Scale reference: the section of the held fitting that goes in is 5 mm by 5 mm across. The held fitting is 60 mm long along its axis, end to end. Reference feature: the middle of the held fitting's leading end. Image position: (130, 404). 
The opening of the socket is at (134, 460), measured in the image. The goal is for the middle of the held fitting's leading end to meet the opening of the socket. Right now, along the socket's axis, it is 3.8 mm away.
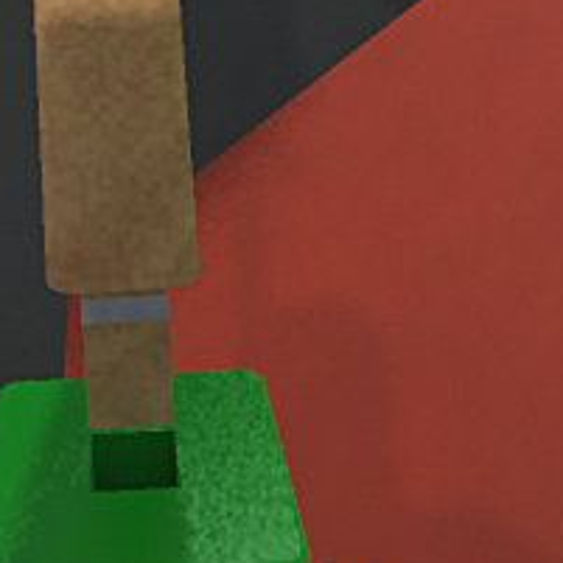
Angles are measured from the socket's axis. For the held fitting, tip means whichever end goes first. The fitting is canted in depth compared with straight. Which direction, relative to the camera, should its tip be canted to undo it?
Away from the camera
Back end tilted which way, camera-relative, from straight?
Away from the camera.
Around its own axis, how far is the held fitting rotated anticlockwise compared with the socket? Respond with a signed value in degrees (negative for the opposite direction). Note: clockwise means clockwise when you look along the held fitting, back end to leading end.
0.0
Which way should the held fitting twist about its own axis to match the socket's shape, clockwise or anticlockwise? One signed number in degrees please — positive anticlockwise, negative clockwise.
0.0
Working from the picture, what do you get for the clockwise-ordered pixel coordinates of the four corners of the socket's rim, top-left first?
(91, 434), (174, 430), (181, 487), (90, 492)
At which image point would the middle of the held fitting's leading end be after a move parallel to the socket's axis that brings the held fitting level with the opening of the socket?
(133, 460)
